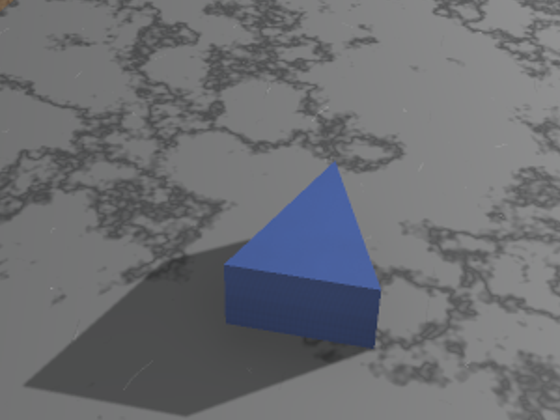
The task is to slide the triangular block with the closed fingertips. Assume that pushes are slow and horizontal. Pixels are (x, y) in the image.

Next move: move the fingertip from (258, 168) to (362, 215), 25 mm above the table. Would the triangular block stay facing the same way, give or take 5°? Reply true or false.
false
